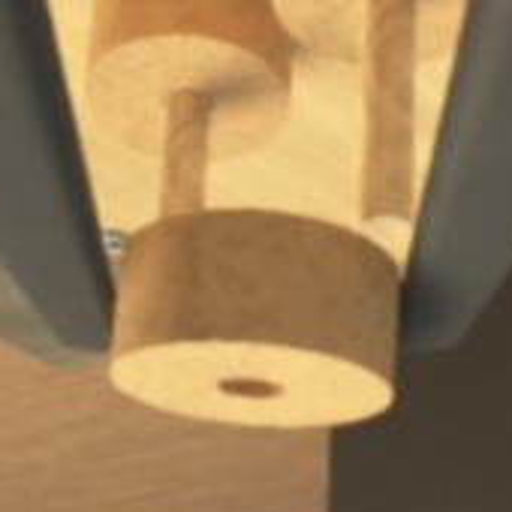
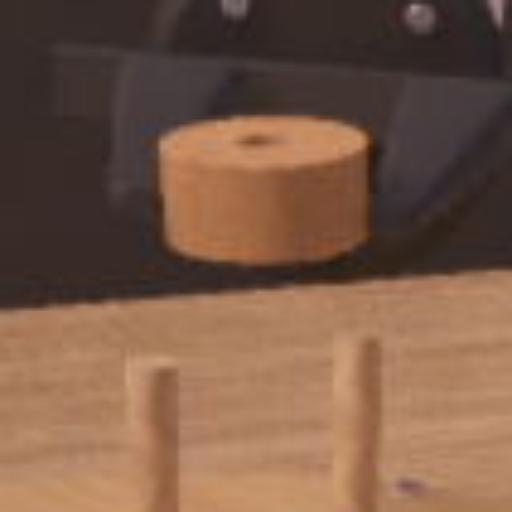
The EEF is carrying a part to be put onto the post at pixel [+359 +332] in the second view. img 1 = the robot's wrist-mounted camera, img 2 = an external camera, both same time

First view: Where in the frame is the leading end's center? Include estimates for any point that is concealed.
x=261, y=266
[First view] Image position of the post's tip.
x=384, y=232
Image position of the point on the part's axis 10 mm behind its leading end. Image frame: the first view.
x=253, y=362
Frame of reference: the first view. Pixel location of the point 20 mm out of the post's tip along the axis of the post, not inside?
x=381, y=401
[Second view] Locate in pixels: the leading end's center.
x=267, y=235
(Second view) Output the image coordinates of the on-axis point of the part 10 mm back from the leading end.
x=264, y=161
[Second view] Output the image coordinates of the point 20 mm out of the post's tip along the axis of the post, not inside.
x=362, y=180
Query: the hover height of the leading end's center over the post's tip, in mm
11
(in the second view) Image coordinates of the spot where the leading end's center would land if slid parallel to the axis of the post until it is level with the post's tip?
x=267, y=313
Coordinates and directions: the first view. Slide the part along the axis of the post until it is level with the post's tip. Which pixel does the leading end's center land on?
x=265, y=172
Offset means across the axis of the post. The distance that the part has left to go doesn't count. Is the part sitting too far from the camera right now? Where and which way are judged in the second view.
Yes
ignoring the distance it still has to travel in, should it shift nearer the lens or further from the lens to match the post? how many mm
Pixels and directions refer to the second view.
nearer the lens, 12 mm
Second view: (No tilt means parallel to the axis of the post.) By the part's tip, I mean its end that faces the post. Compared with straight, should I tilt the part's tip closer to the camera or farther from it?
Closer to the camera.
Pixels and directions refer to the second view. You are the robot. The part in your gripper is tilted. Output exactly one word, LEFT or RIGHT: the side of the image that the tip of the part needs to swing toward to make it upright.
LEFT
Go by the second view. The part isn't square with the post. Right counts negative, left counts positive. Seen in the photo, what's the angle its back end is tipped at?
3°
